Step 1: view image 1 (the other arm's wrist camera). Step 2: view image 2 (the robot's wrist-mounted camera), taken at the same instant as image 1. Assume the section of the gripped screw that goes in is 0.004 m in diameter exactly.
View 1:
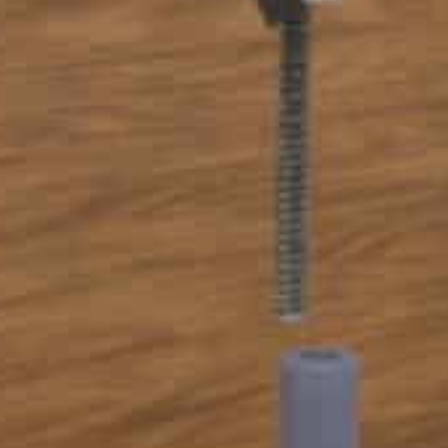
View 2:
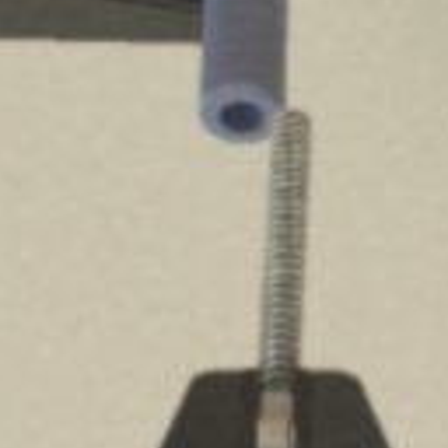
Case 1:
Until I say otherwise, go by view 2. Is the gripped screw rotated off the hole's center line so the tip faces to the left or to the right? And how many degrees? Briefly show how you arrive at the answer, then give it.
Tip at (292, 120)
30 mm back along its center line: (277, 391)
If it were straight, that would be at (287, 387)
The difference has a component of 9.3 px to the left
At about 11.7 px/mm, that's 9.3 / 11.7 = 0.8 mm
Its rear end leans asin(0.8 / 30) = 2° that way, so its tip points to the right
So: 2° right
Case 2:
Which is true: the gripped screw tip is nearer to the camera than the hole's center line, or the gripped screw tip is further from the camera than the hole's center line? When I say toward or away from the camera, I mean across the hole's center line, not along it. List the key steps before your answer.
View 2: tip at (292, 120), hole at (241, 117)
View 1: tip at (289, 317), hole at (319, 355)
Let g be the gap along the axis, d the offset away from view 2's camera, and s the offset to the right in view 2
s ≈ 4.9 mm
In view 2 it looks 0.0 mm out along the axis: 0.75 g + 0.66 d - 0.01 s = 0.0
In view 1 it looks -3.3 mm across the axis (right is positive): 1.0 d - 0.01 s = -3.3
Solving: g = 2.9 mm, d = -3.3 mm
So: Nearer
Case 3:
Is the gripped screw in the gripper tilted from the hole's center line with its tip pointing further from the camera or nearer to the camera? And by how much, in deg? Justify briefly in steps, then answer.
Tip at (292, 120)
30 mm back along its center line: (277, 391)
If it were straight, that would be at (287, 387)
The difference has a component of 4.4 px further from the camera
At about 6.12 px/mm, that's 4.4 / 6.12 = 0.7 mm
Its rear end leans asin(0.7 / 30) = 1° that way, so its tip points nearer to the camera
So: 1° nearer
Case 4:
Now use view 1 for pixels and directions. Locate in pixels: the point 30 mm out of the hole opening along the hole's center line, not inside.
(322, 53)
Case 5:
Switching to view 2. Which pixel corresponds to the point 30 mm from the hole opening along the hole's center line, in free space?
(231, 377)
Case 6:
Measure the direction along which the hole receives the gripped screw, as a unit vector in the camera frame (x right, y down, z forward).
[-0.01, -0.85, 0.52]
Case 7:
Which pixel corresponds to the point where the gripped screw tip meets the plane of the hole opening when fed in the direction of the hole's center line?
(292, 97)
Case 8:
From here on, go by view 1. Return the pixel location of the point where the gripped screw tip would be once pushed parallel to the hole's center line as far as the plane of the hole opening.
(289, 343)
